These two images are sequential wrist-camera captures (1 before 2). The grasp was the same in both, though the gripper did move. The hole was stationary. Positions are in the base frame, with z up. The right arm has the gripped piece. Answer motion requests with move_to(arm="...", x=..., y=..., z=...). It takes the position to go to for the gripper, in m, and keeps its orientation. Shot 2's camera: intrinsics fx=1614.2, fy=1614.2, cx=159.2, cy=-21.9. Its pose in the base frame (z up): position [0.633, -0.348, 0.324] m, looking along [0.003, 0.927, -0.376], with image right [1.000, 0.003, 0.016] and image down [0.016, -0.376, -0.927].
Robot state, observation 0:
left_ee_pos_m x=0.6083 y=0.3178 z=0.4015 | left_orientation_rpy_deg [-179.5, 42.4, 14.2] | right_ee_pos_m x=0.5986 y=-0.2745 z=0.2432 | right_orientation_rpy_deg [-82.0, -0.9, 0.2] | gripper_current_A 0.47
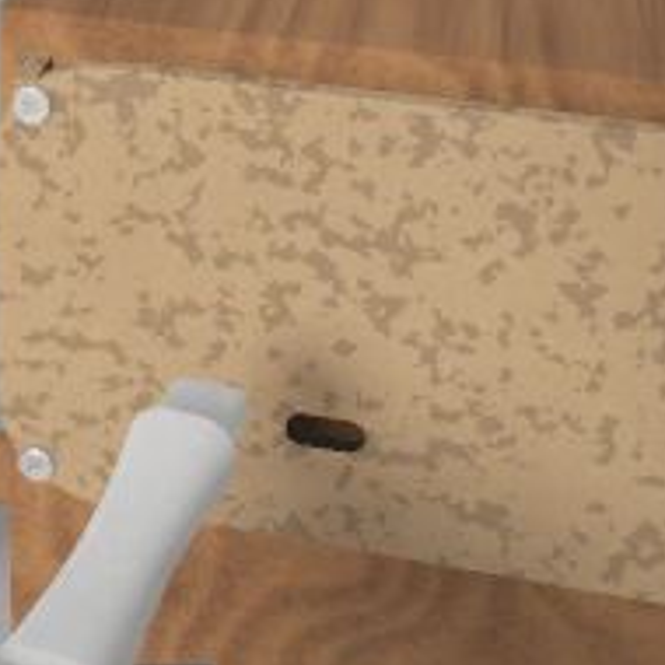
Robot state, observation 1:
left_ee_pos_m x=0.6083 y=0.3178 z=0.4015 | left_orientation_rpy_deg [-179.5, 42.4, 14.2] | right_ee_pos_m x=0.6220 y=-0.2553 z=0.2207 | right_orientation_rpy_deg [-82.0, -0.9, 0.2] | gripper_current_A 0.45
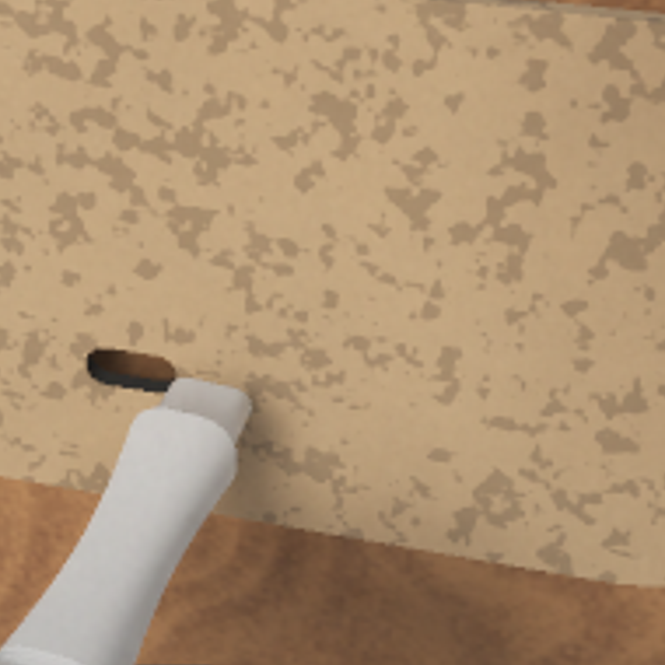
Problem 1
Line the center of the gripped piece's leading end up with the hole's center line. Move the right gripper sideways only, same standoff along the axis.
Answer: move_to(arm="right", x=0.6132, y=-0.2532, z=0.2210)
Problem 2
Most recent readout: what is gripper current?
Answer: 0.45 A
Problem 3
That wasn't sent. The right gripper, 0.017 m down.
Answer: move_to(arm="right", x=0.6220, y=-0.2553, z=0.2037)
